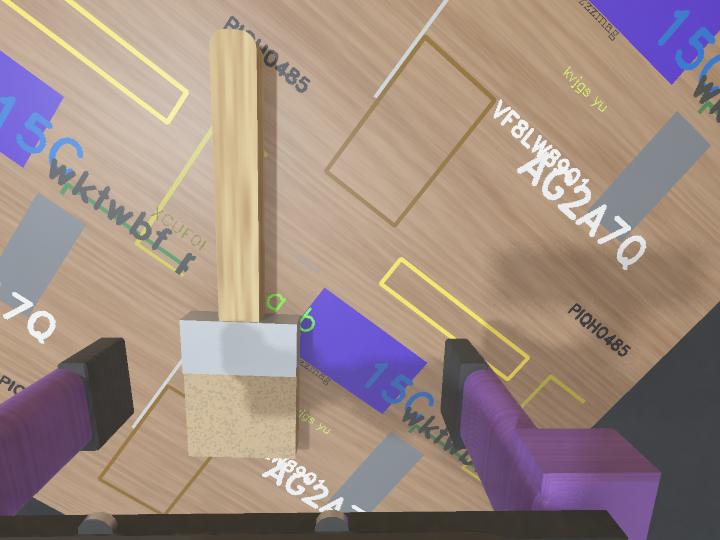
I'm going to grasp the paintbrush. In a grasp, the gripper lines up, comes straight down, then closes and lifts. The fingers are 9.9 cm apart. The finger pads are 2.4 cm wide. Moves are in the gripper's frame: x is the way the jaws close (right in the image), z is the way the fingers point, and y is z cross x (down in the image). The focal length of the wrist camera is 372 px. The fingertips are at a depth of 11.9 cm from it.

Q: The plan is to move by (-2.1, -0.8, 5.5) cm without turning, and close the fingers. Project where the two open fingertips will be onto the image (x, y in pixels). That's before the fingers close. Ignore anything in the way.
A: (151, 298) and (370, 299)

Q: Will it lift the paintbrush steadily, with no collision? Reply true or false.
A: true

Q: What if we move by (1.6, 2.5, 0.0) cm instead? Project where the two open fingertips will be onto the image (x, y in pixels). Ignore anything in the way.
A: (189, 444) and (485, 443)
